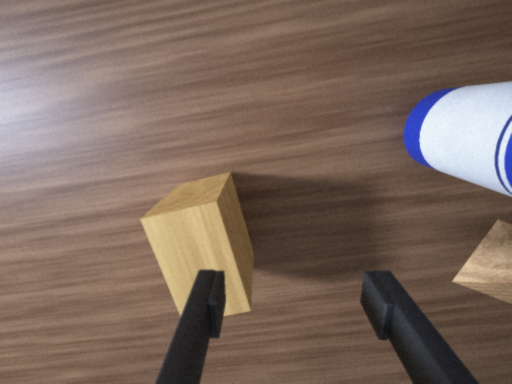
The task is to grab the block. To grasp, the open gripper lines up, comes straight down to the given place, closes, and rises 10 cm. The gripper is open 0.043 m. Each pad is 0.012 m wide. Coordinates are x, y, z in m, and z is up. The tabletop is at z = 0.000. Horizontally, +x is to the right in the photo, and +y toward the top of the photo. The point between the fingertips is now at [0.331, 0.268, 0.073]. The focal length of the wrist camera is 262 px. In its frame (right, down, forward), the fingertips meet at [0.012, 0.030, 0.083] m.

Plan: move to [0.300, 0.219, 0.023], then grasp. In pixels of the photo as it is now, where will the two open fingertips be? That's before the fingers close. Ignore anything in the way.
[183, 300] and [261, 301]

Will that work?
No

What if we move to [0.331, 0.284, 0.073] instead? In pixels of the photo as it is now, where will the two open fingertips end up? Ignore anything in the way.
[223, 240] and [368, 240]

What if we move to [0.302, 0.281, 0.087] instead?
[105, 277] and [273, 278]

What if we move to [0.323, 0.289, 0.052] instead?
[209, 201] and [326, 201]

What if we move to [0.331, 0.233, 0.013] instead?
[241, 269] and [316, 269]

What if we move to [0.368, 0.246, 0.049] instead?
[321, 295] and [424, 296]
